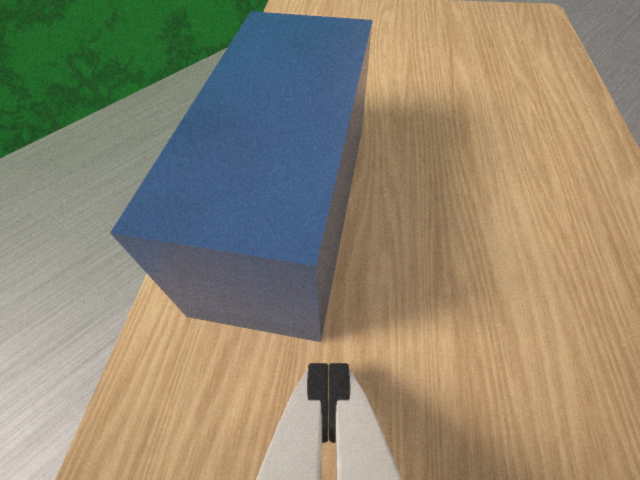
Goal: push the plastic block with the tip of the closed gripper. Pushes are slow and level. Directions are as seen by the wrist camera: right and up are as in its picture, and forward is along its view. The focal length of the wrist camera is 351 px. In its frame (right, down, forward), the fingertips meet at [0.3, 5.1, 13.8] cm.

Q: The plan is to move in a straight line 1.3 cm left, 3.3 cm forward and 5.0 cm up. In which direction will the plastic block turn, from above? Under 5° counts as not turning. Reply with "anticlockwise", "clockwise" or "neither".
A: neither

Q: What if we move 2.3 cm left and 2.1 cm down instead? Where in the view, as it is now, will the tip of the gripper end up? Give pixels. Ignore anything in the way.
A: [269, 423]

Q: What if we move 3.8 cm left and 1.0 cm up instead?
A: [232, 346]
